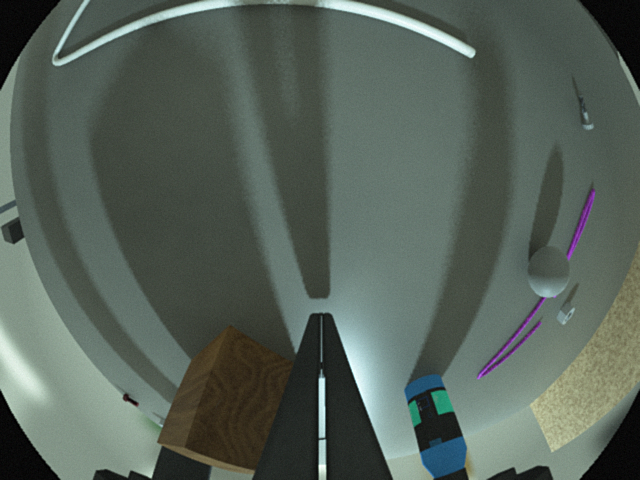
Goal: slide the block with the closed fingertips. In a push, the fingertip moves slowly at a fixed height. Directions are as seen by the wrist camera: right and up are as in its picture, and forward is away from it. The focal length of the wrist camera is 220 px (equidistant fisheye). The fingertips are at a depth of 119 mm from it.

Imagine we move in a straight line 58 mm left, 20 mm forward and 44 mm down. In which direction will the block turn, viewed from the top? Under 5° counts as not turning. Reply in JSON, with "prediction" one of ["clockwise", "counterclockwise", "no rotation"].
{"prediction": "counterclockwise"}

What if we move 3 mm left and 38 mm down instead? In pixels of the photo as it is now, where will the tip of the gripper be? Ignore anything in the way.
(316, 370)
